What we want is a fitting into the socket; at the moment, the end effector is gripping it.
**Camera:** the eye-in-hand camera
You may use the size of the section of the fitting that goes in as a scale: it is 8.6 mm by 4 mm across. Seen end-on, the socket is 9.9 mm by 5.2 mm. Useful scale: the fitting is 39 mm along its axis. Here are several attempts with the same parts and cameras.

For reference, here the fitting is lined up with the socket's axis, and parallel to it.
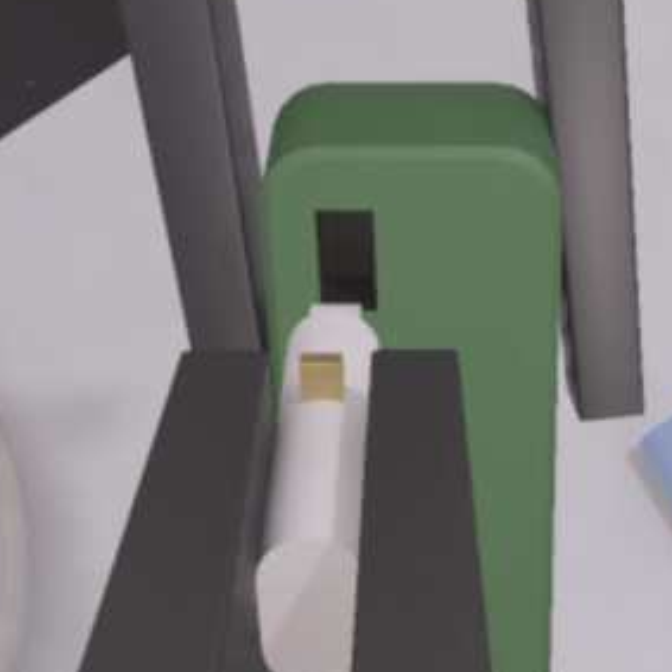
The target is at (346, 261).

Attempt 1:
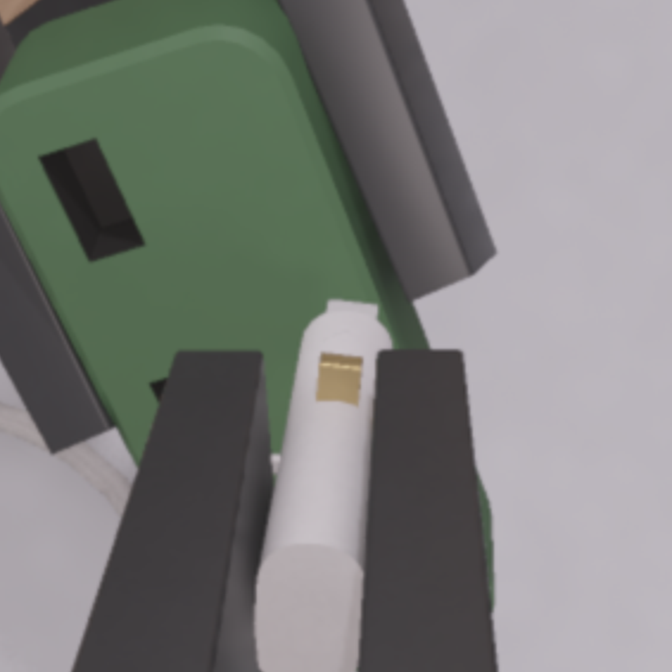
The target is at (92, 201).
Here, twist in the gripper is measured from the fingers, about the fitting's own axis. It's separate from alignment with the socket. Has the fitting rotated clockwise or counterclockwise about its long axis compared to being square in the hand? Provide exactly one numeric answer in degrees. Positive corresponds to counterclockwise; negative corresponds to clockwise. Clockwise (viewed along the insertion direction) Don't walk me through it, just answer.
-7

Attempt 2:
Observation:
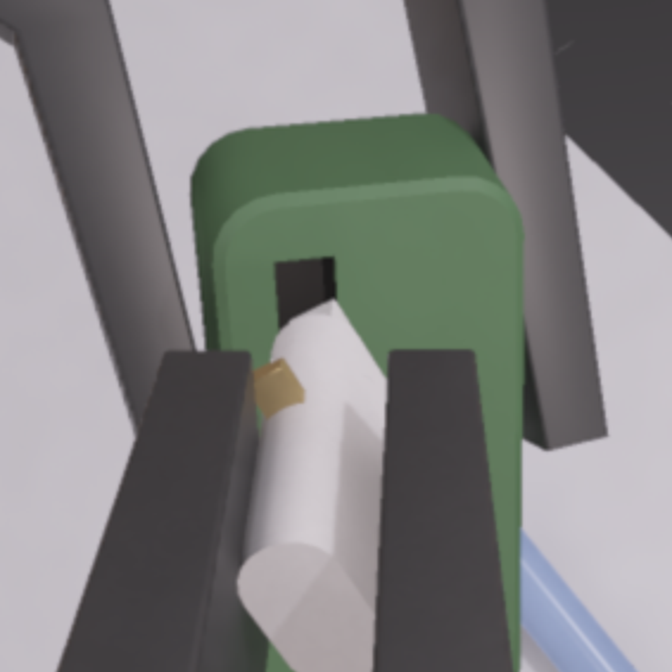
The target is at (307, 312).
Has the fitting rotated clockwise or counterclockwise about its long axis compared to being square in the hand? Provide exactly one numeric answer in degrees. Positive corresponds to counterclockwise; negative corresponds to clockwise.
27

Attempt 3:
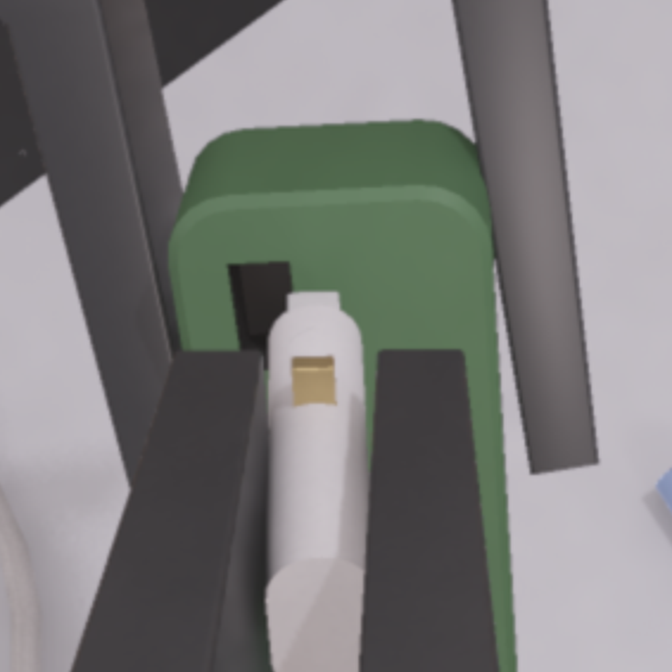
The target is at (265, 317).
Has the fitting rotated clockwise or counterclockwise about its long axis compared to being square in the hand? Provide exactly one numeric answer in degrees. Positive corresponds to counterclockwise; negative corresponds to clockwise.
0

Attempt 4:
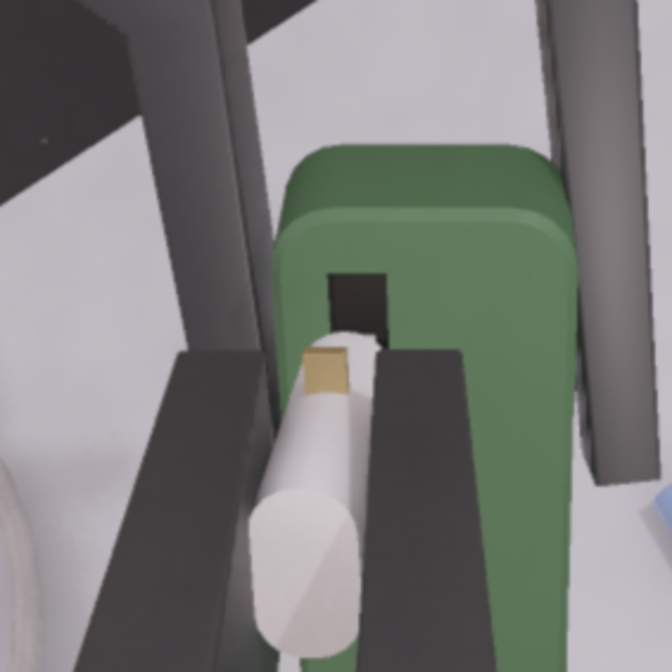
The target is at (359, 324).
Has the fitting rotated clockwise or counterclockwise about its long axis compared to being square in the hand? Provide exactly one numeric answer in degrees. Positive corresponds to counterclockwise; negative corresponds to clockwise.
1

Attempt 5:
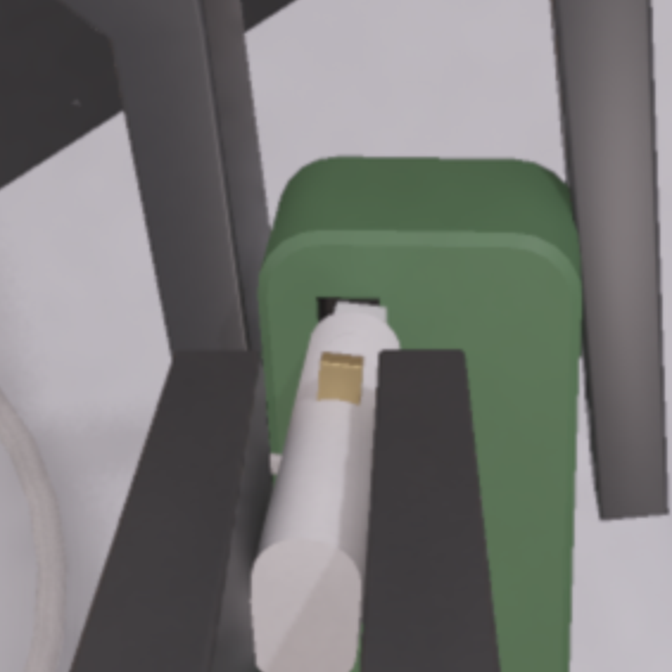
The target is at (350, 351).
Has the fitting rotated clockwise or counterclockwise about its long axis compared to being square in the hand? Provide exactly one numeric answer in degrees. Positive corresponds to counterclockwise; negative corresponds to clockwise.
-6

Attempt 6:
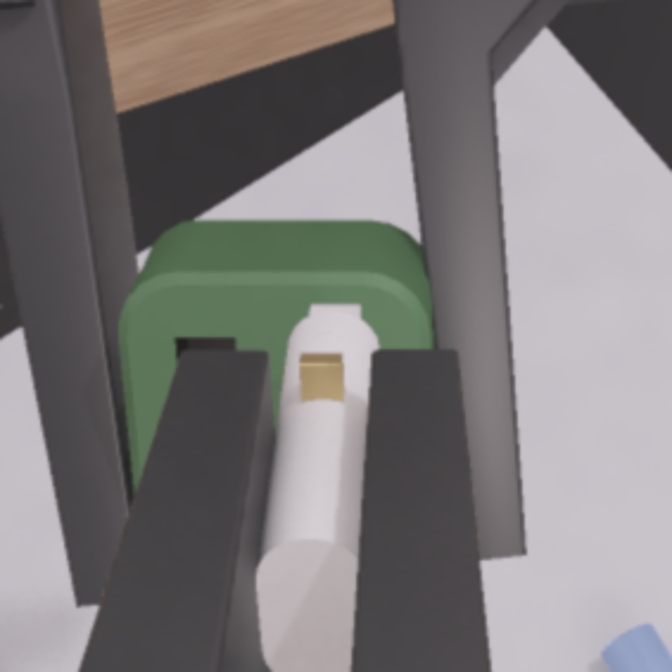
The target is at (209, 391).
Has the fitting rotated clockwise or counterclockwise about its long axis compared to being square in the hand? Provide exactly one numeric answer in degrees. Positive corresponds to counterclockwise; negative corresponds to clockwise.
0
